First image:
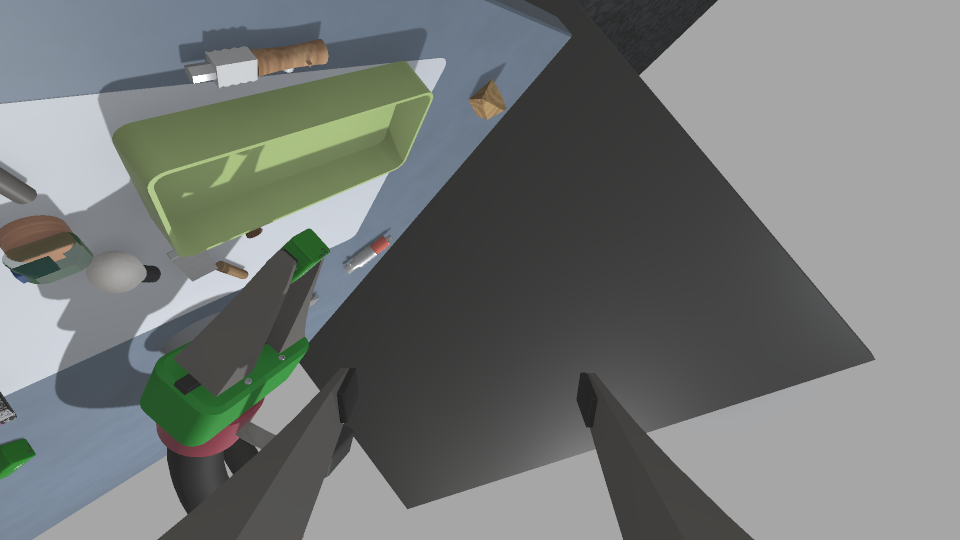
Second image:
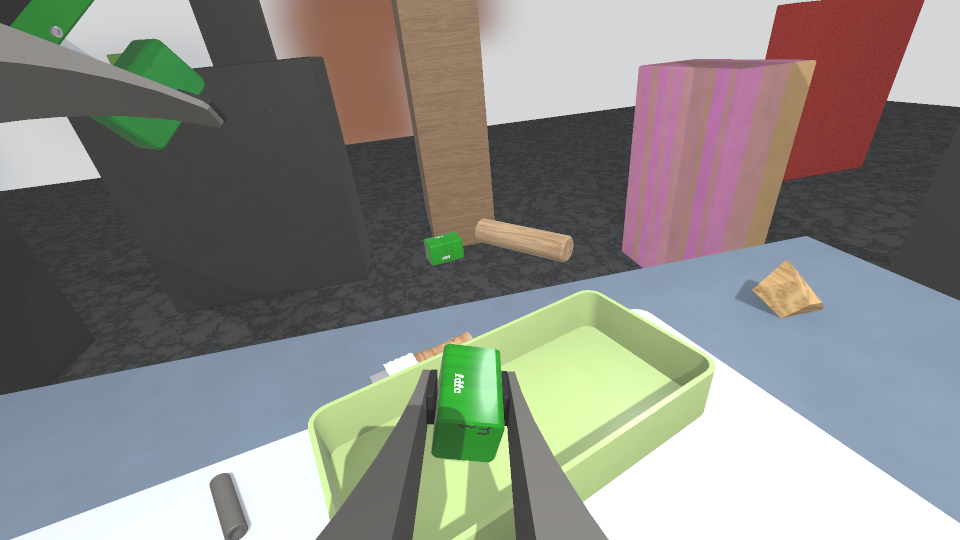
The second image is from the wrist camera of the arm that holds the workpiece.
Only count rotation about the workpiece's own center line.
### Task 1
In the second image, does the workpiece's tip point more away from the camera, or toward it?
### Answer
Away
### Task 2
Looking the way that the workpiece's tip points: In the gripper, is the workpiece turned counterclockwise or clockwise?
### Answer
Clockwise
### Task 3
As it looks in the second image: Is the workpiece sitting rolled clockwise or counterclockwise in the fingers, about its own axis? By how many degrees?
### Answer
Clockwise, 8°
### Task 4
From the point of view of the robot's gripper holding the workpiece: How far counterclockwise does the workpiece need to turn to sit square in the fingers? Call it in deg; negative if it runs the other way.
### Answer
8
